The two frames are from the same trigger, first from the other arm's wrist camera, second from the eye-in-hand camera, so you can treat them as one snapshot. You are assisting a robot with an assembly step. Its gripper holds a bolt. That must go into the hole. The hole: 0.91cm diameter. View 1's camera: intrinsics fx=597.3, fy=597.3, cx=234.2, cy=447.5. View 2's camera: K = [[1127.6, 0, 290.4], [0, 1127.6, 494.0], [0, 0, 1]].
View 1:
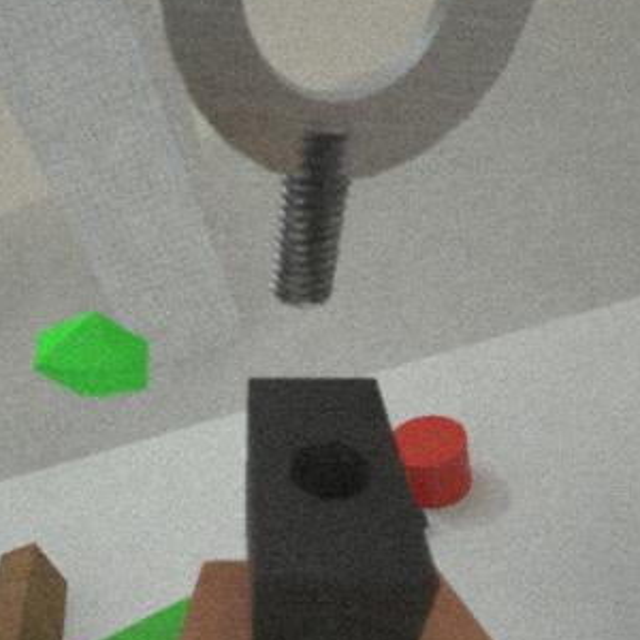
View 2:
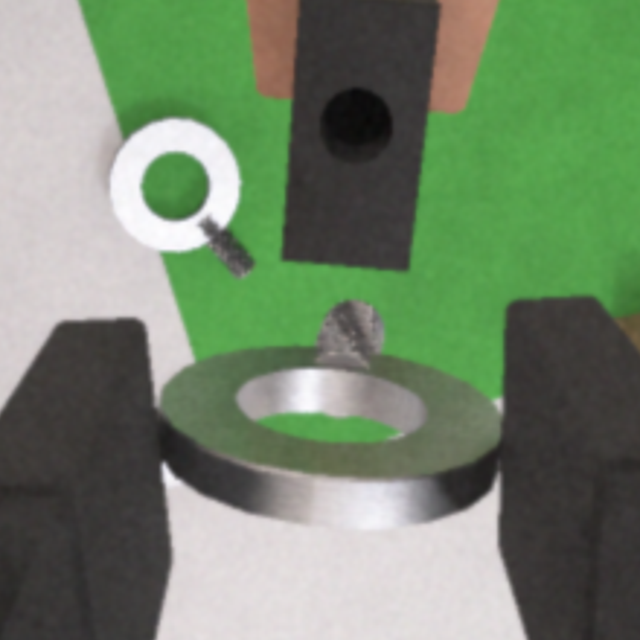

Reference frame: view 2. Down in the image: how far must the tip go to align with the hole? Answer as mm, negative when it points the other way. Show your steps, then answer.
Tip at (353, 328), hole at (356, 126)
Gap along the axis ≈ 8.6 mm
Pushed straight in, it lands at (354, 308)
Its miss has a component of 181.7 px down in the image
Scale that way ≈ 7.88 px/mm
Offset = 181.7 / 7.88 = 23.1 mm
Answer: -23.1
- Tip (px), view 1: (300, 295)
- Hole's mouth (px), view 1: (330, 469)
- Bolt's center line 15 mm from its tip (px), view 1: (317, 169)
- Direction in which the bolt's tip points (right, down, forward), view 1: [-0.06, 0.75, 0.66]
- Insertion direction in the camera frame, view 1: [0.00, 0.75, 0.66]
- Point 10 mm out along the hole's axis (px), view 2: (355, 139)
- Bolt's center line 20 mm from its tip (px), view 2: (339, 385)
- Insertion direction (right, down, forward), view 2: [0.06, -0.44, 0.89]
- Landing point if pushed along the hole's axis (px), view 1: (295, 353)
